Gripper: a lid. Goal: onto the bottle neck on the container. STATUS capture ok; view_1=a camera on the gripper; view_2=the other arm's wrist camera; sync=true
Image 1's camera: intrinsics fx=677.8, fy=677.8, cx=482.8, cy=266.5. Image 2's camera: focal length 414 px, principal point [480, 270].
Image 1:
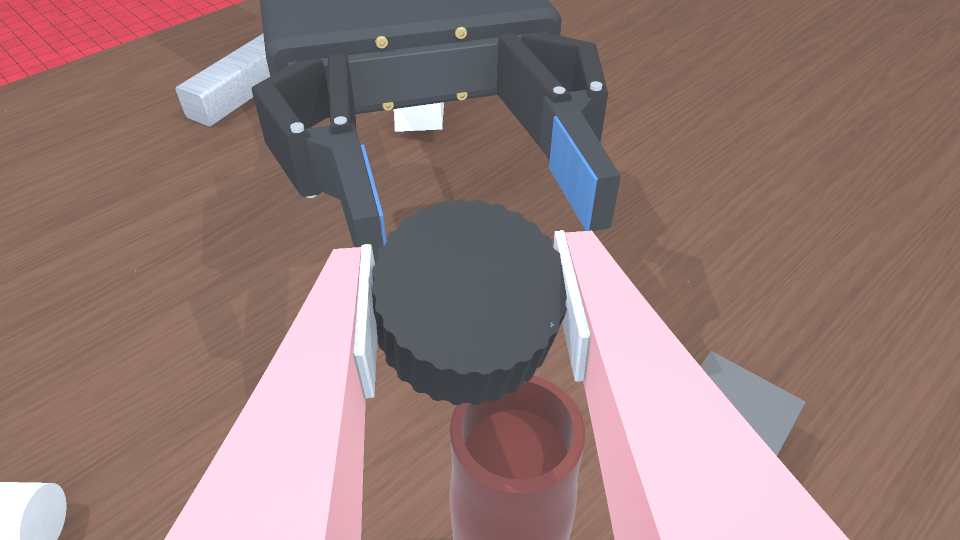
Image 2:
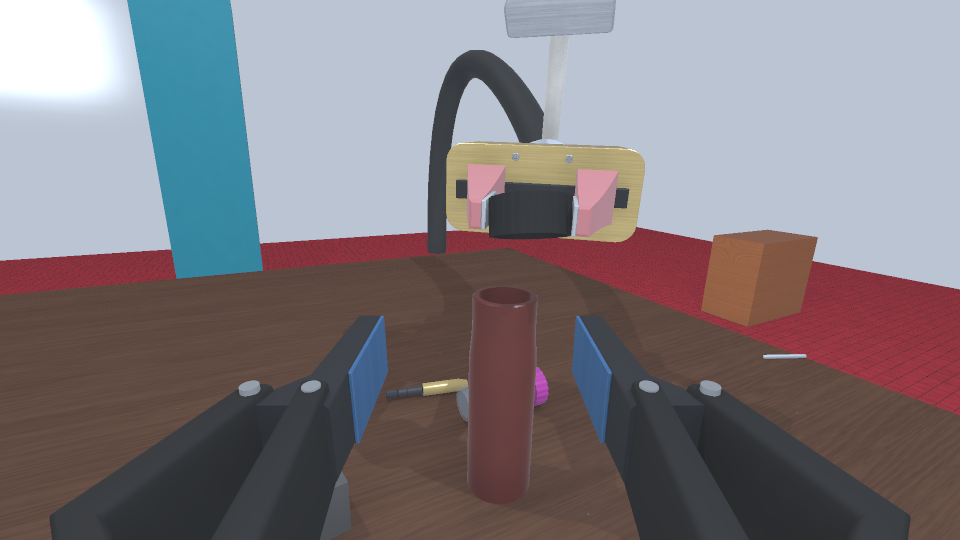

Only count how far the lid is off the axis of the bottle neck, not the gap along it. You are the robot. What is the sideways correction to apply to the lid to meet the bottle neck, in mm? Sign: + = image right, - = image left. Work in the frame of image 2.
-11.5 mm
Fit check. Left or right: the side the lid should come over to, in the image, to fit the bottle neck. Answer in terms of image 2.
Left
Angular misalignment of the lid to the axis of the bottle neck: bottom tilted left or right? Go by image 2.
Right
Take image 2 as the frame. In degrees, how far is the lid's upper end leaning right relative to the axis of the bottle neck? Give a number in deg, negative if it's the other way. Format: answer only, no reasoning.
-3
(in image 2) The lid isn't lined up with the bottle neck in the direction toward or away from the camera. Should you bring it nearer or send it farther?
Farther
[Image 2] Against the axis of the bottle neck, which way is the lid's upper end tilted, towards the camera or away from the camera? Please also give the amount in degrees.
15° away
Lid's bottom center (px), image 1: [464, 319]
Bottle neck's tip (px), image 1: [517, 427]
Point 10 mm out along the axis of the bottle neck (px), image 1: [518, 406]
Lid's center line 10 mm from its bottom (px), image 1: [468, 299]
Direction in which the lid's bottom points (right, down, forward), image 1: [-0.10, 0.49, 0.87]
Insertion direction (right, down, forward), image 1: [0.00, 0.69, 0.73]
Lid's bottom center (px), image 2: [530, 236]
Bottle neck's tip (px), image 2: [505, 295]
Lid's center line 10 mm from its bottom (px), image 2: [530, 216]
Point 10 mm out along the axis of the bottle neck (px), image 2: [505, 277]
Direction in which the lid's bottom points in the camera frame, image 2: [0.01, 1.00, 0.00]
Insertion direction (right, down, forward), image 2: [-0.02, 0.97, 0.26]
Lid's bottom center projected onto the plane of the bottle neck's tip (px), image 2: [526, 302]
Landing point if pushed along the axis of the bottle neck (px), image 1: [467, 400]
